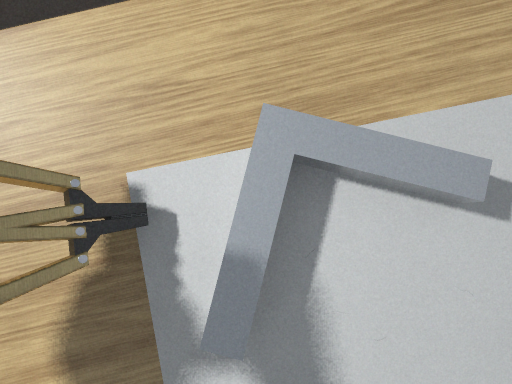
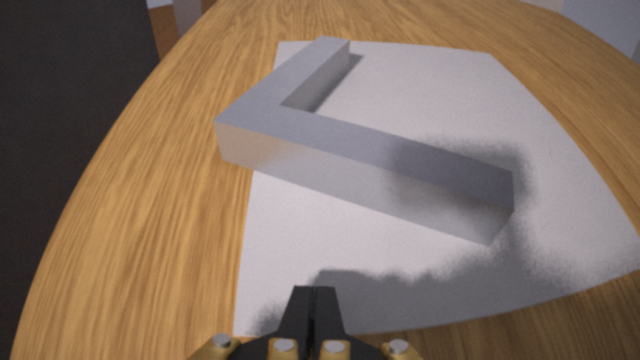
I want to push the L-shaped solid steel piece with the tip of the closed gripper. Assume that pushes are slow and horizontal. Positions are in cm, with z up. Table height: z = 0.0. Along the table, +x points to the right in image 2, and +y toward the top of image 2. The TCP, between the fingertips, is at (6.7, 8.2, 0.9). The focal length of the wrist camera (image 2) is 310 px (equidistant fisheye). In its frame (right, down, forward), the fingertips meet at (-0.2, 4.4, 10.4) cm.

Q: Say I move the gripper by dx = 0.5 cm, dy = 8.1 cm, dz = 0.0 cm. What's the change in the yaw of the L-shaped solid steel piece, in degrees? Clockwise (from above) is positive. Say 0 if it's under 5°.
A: 0

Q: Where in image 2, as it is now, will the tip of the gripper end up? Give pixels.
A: (325, 154)

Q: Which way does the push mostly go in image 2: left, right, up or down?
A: up

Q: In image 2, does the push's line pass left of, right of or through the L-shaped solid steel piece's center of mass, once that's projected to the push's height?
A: Through it

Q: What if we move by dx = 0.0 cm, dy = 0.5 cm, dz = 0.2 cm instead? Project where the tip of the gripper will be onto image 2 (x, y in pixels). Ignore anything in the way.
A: (314, 290)

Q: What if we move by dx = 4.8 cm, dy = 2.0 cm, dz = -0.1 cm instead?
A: (431, 255)

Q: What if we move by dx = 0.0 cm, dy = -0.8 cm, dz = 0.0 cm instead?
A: (313, 324)

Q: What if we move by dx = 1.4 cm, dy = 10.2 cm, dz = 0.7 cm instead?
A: (340, 120)
